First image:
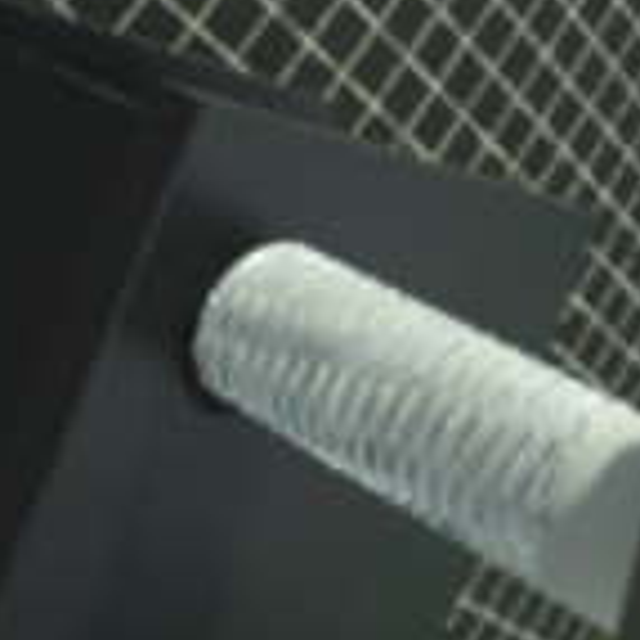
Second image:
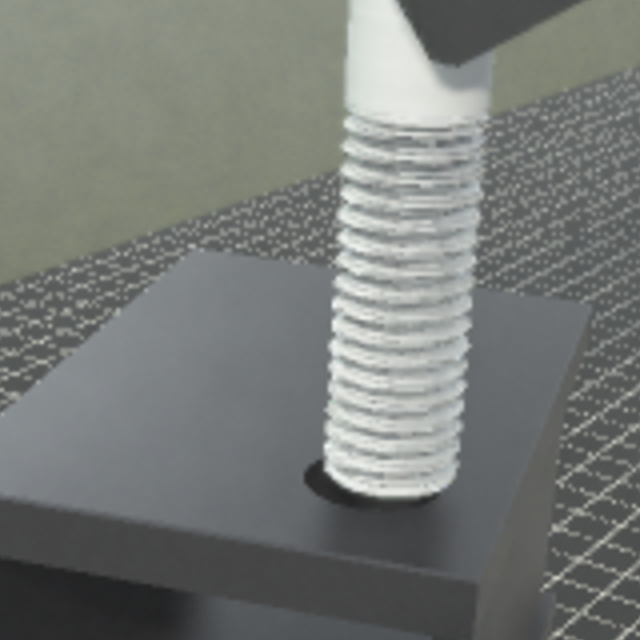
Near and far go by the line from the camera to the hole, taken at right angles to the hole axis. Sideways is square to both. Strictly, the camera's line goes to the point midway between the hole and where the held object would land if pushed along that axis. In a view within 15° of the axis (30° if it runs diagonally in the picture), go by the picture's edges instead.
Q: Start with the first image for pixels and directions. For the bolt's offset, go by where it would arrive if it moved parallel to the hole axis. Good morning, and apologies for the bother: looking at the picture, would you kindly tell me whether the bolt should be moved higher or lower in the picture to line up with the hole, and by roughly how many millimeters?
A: Lower, by 2 mm
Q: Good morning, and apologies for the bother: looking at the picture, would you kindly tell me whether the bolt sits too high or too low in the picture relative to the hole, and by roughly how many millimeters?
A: Too high, by 2 mm
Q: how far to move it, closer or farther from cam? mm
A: farther, 3 mm
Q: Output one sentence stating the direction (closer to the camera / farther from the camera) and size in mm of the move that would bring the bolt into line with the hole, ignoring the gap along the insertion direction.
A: Move it 3 mm farther from the camera.
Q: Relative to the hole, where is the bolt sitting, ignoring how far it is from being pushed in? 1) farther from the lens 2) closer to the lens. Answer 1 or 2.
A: 2
